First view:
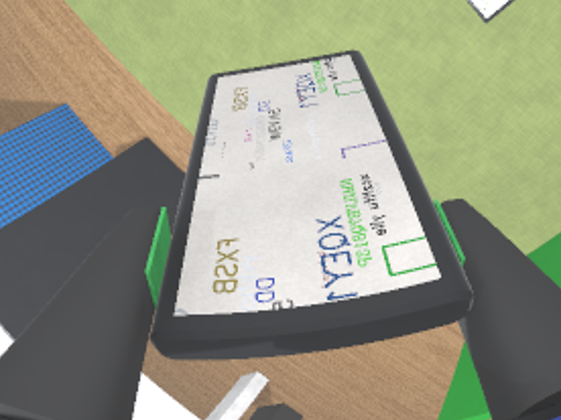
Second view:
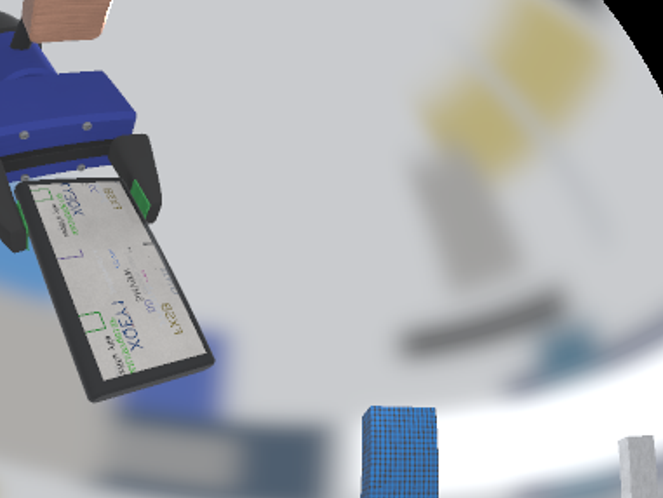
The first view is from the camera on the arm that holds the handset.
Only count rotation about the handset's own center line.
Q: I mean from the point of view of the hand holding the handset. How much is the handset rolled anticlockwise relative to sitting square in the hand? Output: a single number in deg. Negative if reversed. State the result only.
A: 10.6
